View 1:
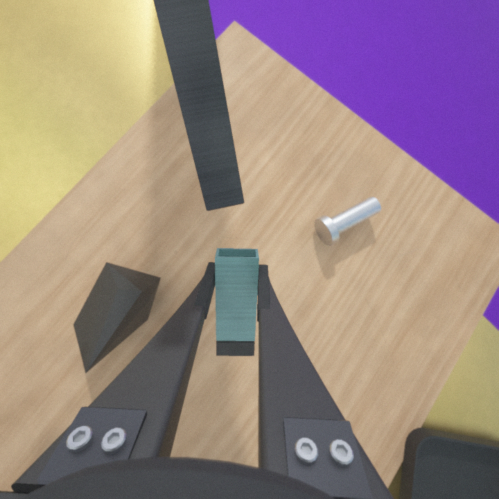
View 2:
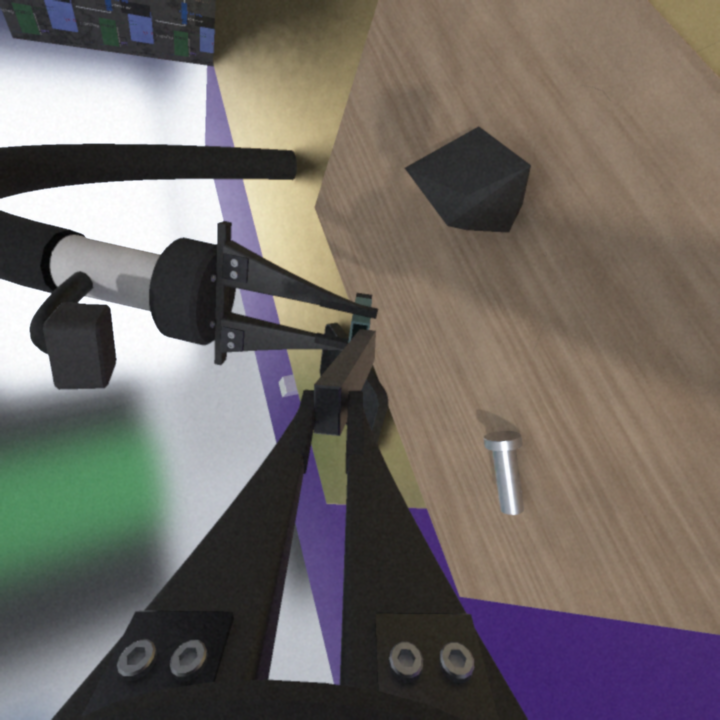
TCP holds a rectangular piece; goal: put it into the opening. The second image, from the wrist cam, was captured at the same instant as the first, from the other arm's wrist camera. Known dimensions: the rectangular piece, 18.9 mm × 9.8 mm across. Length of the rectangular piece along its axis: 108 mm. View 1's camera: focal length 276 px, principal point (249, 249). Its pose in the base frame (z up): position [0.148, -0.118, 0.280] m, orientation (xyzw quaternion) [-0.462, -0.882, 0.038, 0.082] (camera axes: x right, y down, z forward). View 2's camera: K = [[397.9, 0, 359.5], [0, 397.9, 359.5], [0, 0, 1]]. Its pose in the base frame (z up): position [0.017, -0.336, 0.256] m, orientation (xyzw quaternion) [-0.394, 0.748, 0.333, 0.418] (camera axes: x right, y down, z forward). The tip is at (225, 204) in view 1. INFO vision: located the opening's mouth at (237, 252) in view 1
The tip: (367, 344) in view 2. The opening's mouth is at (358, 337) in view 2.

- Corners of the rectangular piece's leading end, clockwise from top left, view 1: (207, 205), (240, 198), (243, 203), (208, 211)
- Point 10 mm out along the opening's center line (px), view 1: (237, 234)
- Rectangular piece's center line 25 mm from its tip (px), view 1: (214, 153)
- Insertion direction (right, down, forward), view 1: [-0.03, 0.93, 0.37]
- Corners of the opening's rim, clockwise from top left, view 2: (352, 323), (368, 325), (364, 351), (349, 349)
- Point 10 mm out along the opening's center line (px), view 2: (357, 343)
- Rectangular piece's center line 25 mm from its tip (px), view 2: (361, 354)
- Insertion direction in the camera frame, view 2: [0.05, -0.46, 0.89]
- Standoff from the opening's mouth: 23.7 mm
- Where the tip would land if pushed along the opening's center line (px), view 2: (368, 329)
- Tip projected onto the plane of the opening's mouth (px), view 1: (225, 248)

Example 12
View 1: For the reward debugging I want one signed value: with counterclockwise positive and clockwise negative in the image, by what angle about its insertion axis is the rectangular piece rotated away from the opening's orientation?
6.7°

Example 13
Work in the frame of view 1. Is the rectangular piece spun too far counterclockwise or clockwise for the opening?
Counterclockwise

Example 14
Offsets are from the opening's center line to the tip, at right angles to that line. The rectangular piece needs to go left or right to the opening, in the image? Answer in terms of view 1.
Right

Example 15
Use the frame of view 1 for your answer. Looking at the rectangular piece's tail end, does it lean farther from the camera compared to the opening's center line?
No

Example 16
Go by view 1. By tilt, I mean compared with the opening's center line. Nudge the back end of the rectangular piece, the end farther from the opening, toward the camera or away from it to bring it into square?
Away from it

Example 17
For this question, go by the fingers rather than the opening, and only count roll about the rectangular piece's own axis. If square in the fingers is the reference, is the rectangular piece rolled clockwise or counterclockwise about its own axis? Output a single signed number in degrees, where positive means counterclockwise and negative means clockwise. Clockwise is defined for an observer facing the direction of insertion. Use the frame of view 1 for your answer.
-0.7

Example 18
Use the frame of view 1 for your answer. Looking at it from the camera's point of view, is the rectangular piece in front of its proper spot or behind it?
behind

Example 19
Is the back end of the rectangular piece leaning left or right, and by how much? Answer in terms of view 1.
Left, 11.4°
